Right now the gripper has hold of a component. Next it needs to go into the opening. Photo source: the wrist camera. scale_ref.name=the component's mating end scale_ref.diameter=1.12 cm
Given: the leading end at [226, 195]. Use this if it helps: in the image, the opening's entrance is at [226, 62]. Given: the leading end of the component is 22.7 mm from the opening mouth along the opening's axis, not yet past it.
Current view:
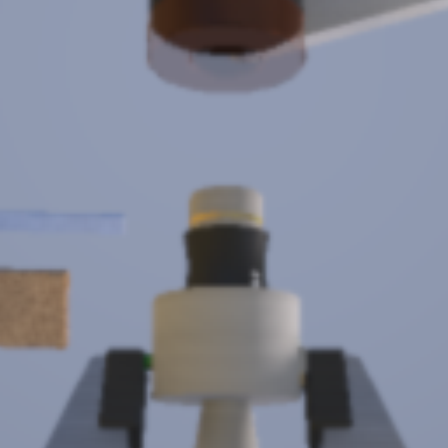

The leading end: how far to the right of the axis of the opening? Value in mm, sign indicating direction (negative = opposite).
0

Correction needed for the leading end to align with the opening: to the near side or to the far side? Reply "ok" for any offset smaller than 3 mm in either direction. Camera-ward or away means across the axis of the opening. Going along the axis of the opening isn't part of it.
ok
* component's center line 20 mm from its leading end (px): [226, 324]
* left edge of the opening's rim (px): [191, 62]
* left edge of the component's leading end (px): [191, 195]
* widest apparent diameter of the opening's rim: 70 px
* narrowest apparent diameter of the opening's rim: 30 px
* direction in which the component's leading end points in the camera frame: [0.00, -0.90, 0.43]
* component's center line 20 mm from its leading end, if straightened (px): [226, 324]
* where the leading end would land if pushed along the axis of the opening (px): [226, 62]
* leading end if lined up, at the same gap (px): [226, 195]
